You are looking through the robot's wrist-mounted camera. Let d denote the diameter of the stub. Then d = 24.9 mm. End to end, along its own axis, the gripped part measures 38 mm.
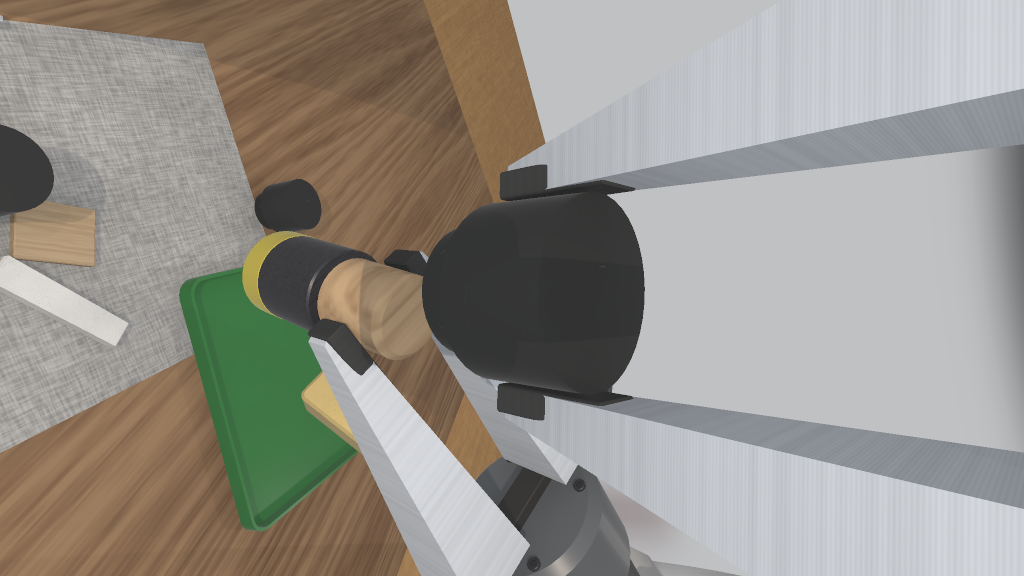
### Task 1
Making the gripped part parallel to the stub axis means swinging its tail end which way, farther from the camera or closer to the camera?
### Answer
farther

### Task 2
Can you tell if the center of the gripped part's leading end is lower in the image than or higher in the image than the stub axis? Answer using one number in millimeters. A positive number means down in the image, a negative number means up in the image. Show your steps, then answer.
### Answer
Leading end at [470, 290], stub at [411, 319]
Gap along the axis ≈ 18.4 mm
Pushed straight on, it lands at [420, 276]
Its miss has a component of 43.7 px up in the image
Scale that way ≈ 3.6 px/mm
Offset = 43.7 / 3.6 = 12.1 mm
Answer: -12.1

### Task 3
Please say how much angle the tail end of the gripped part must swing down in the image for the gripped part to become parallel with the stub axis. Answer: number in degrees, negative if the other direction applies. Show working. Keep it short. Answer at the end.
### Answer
Leading end at [470, 290]
30 mm back along its center line: [566, 292]
If it were straight, that would be at [568, 319]
The difference has a component of 24.2 px up in the image
At about 4.44 px/mm, that's 24.2 / 4.44 = 5.5 mm
Its tail end leans asin(5.5 / 30) = 11° that way, so its leading end points down in the image
Answer: +11
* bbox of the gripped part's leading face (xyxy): [421, 226, 510, 354]
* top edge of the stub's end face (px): [423, 283]
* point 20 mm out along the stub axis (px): [464, 338]
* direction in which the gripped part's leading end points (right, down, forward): [-0.77, -0.01, 0.64]
